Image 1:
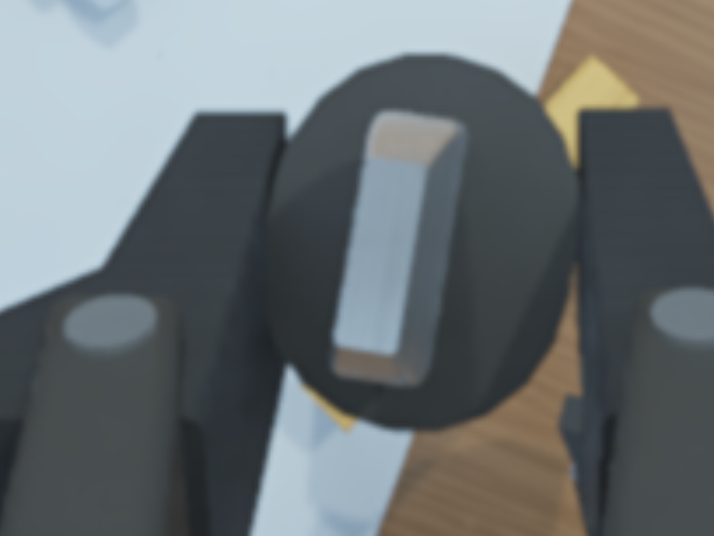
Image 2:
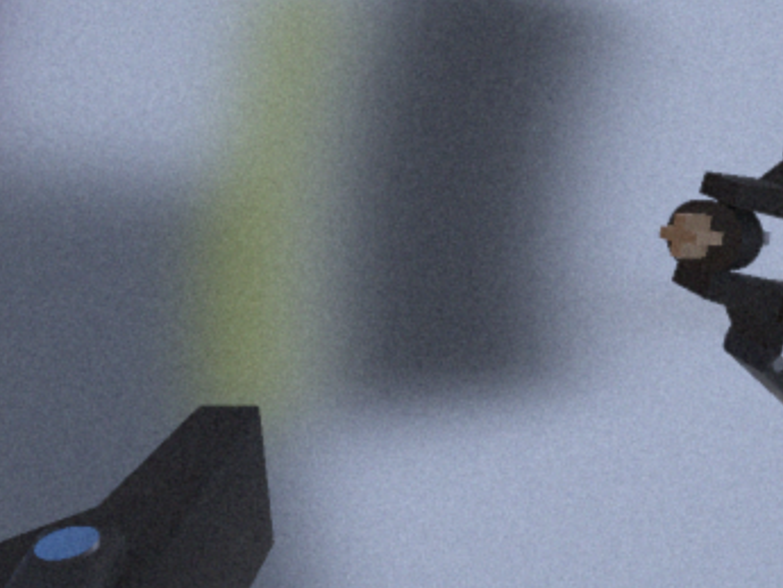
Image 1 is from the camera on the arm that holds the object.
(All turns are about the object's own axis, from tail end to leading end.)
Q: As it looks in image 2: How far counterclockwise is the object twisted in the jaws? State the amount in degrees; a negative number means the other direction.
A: +9
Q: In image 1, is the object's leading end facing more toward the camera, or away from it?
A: away
